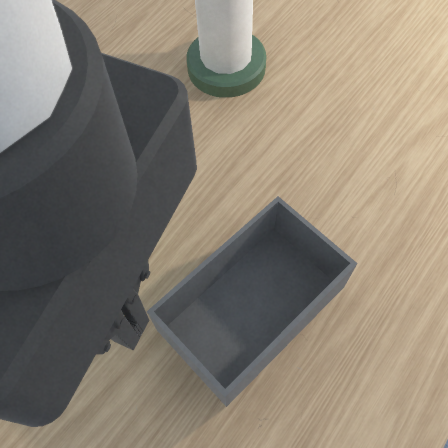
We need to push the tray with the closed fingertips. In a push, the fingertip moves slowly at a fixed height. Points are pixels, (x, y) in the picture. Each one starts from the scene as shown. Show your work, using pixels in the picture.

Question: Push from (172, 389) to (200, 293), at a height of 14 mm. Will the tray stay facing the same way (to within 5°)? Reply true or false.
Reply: Center of mass: (252, 300)
Looking along the push, its line passes 46 mm left of the center of mass.
Pushing on the left turns it clockwise.
Answer: false

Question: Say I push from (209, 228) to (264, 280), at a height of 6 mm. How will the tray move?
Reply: Center of mass: (252, 300)
Looking along the push, its line passes 25 mm left of the center of mass.
Pushing on the left turns it clockwise.
Answer: It slides, and turns clockwise by about 15° (seen from above).
